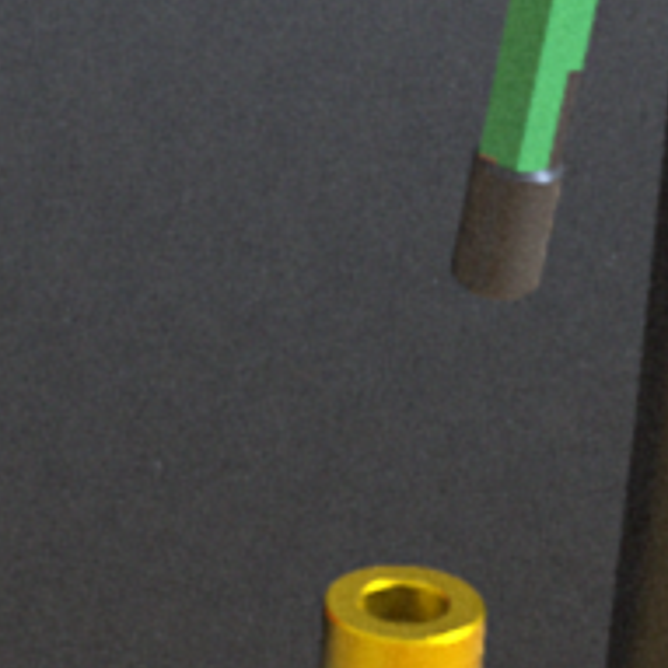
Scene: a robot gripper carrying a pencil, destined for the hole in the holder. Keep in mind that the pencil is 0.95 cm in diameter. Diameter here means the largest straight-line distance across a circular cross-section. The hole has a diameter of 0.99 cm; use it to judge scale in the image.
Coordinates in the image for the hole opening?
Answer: [404, 601]
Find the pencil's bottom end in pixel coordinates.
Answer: [492, 282]
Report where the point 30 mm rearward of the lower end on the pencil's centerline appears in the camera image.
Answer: [550, 10]
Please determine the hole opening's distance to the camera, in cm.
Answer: 28.7 cm
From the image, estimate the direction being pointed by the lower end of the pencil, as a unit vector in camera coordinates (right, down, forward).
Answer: [-0.10, 0.78, 0.62]
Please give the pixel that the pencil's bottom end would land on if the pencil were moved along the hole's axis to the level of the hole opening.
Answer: [464, 591]
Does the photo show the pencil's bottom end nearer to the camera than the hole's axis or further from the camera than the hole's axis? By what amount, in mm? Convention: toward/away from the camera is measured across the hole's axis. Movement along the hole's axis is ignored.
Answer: further, 3.7 mm
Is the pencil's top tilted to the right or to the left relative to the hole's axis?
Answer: right
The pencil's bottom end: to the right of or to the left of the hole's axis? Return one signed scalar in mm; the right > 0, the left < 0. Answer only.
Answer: 6.6
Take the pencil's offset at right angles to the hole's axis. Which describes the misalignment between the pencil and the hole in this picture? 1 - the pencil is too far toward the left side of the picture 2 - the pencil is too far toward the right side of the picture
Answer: 2
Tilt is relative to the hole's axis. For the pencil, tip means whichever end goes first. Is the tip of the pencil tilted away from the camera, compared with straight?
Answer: Yes
